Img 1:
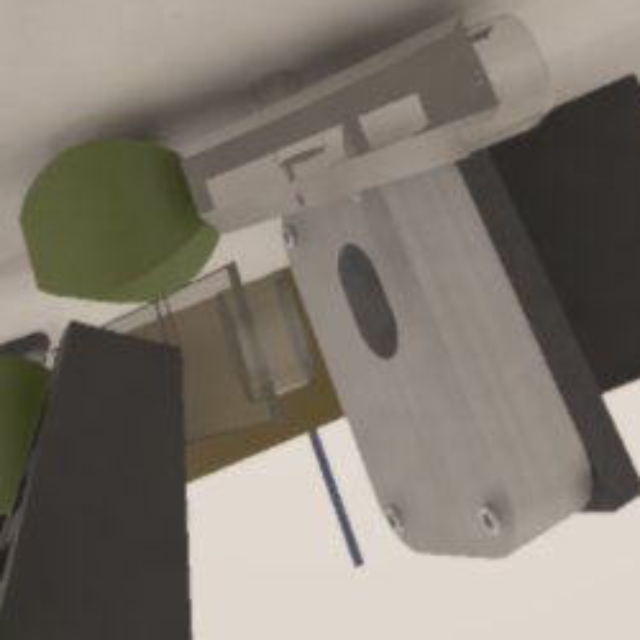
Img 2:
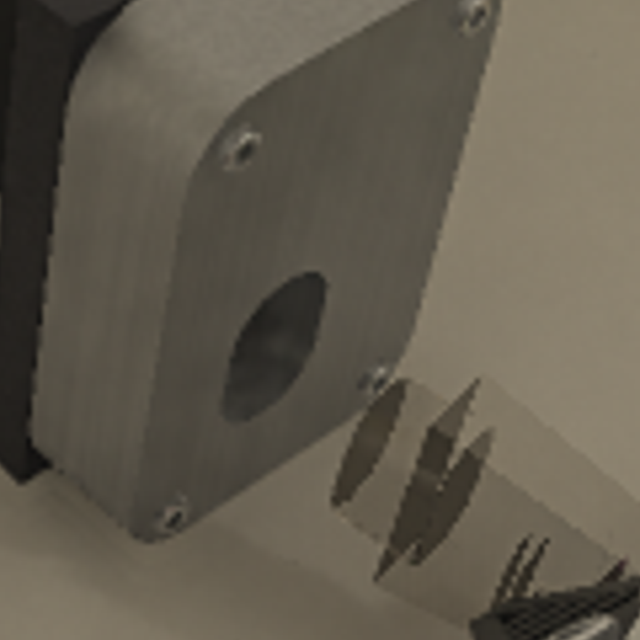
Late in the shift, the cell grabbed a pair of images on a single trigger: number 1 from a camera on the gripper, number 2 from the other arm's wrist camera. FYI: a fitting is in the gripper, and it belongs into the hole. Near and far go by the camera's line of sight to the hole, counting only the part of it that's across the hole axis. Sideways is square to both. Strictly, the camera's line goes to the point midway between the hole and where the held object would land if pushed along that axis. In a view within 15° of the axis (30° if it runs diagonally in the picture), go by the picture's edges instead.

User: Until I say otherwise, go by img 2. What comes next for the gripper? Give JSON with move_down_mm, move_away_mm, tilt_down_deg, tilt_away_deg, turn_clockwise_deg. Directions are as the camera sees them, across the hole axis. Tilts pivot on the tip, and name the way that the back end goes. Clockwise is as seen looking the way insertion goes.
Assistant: {"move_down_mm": -1.1, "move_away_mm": 0.2, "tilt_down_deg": 7, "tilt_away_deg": -7, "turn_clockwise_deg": -3}
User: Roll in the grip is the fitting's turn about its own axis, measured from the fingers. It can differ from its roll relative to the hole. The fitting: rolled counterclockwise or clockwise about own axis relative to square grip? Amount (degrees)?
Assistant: Clockwise, 19 degrees
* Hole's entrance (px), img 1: (366, 300)
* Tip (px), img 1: (293, 325)
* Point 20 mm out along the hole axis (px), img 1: (255, 344)
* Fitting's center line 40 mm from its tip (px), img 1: (19, 425)
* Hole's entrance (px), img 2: (274, 349)
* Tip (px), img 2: (368, 443)
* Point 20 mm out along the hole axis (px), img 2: (426, 476)
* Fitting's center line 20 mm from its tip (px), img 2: (549, 560)
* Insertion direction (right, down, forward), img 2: [-0.66, -0.61, 0.44]
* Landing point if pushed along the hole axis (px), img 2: (266, 357)
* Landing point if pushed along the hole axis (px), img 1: (368, 296)
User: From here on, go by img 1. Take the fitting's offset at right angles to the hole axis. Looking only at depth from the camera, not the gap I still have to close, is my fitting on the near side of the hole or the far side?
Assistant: It's on the near side.
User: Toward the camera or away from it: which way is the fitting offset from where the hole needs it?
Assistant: Toward
